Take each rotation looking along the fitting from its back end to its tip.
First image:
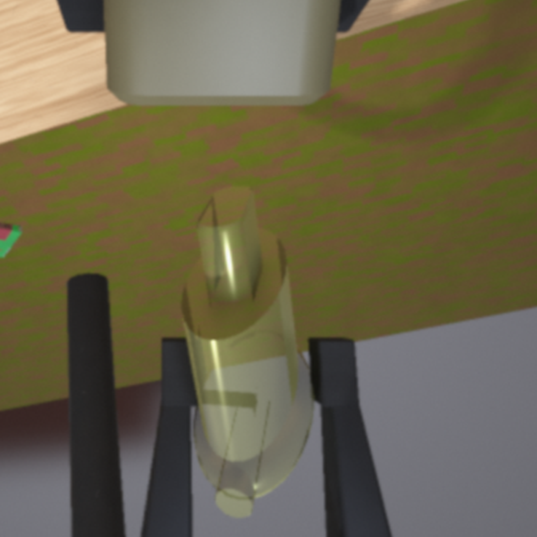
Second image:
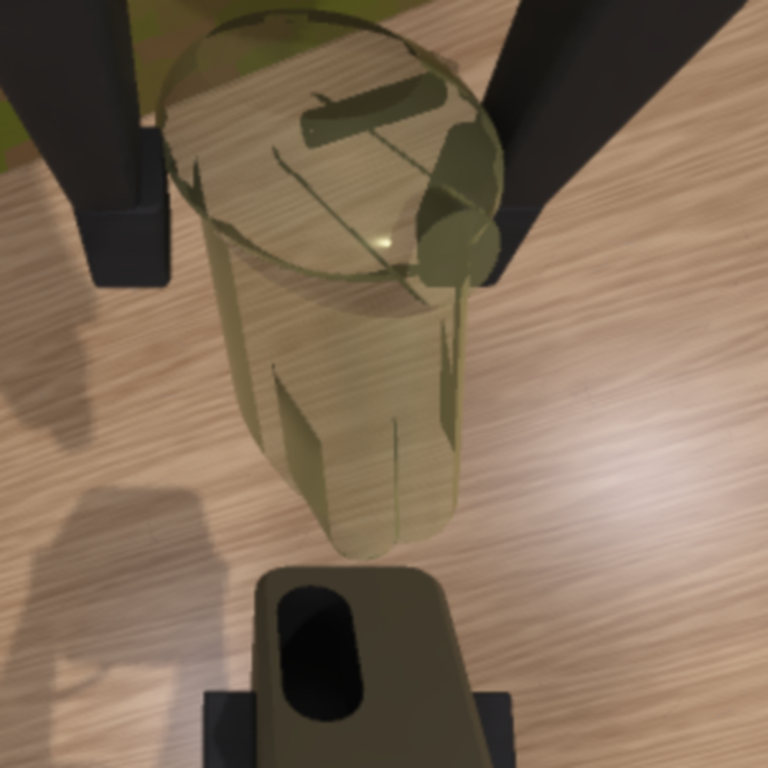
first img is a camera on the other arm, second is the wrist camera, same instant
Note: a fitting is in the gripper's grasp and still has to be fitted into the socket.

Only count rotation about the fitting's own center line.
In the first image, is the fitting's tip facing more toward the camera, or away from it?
Toward

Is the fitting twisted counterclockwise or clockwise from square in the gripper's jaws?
Counterclockwise
